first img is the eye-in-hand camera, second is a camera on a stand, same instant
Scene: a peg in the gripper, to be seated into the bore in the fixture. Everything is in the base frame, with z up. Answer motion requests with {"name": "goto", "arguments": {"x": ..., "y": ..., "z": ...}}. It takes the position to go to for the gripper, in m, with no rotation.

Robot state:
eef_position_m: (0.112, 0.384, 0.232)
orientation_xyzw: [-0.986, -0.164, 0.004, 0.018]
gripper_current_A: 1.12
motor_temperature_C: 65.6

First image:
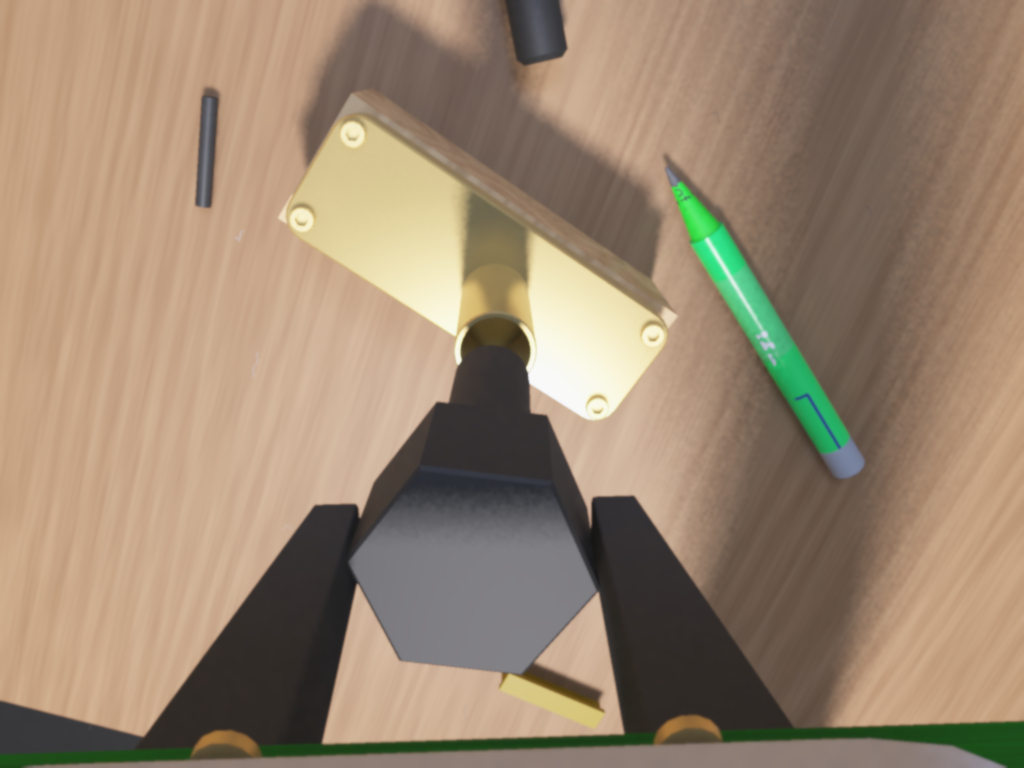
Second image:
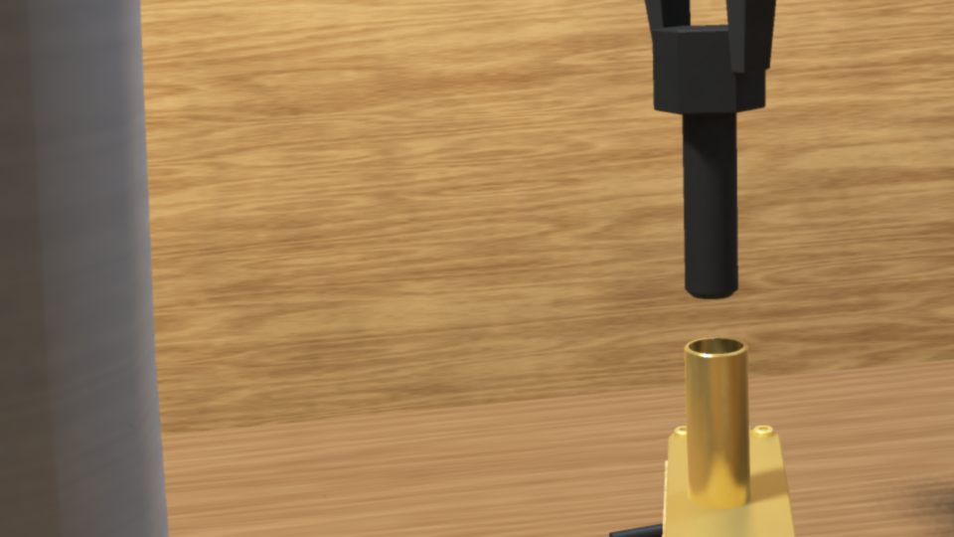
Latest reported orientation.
[-0.986, -0.164, 0.004, 0.018]
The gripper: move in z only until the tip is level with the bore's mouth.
{"name": "goto", "arguments": {"x": 0.112, "y": 0.384, "z": 0.216}}
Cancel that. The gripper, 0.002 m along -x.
{"name": "goto", "arguments": {"x": 0.110, "y": 0.384, "z": 0.232}}
